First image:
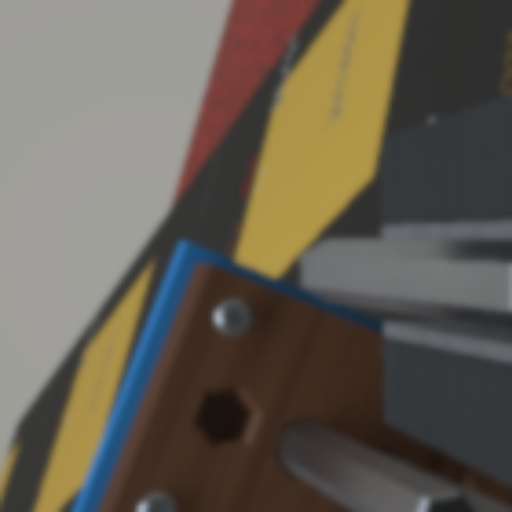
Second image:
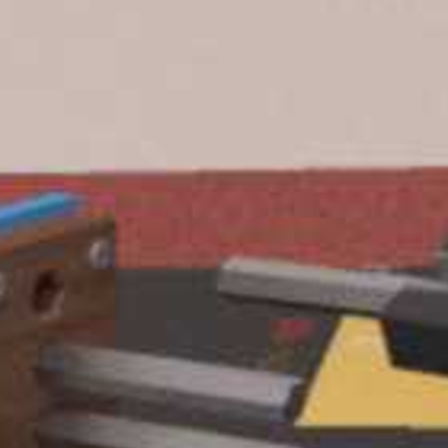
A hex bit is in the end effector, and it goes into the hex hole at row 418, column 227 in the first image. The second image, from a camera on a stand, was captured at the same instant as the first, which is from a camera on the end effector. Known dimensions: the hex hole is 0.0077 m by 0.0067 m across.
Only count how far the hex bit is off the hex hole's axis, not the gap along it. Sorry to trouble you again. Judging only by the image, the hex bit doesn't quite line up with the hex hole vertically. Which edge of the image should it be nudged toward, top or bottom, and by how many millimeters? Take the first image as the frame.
Bottom, 20 mm
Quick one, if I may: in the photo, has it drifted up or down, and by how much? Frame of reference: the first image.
Up, 20 mm
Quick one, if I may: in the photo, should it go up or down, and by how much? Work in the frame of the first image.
Down, 20 mm
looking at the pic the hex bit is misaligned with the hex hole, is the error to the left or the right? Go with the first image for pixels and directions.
to the right
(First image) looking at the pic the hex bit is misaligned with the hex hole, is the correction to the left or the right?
to the left
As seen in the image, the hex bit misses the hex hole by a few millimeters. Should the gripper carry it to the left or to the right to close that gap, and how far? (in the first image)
To the left, 7 mm
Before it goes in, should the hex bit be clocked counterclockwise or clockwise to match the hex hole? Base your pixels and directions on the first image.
clockwise
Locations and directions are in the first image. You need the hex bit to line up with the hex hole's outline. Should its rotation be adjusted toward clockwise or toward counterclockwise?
It should be adjusted toward clockwise.
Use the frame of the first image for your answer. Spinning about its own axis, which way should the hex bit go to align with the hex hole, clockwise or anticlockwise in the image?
It should go clockwise.
